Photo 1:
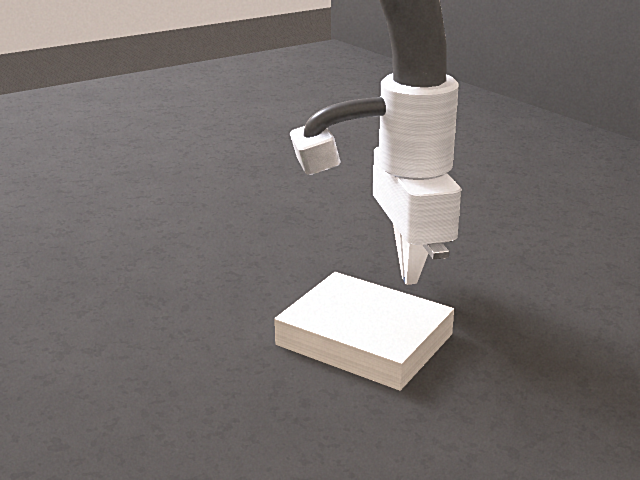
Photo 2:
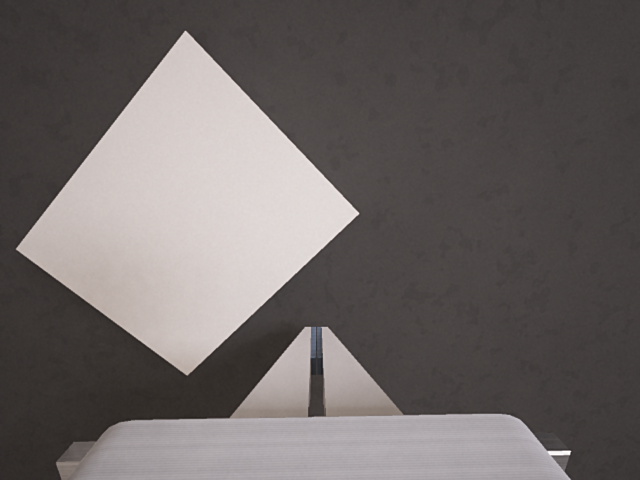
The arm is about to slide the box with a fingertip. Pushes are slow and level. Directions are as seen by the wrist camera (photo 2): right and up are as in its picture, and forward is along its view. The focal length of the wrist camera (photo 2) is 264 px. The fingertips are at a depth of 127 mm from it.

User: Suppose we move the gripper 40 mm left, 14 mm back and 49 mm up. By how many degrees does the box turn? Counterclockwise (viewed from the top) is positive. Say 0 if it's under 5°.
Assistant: 8

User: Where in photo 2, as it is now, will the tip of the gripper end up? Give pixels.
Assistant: (222, 231)

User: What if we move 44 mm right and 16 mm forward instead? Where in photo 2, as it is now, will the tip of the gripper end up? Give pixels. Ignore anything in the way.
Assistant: (397, 324)
